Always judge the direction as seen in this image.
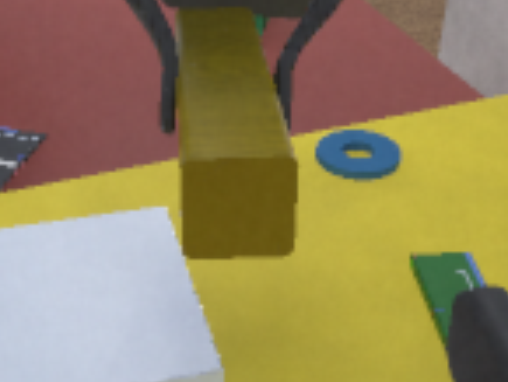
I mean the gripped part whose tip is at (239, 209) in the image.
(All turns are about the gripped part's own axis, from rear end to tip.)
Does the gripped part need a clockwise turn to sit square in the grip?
yes
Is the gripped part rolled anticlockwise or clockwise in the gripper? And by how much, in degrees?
7° anticlockwise
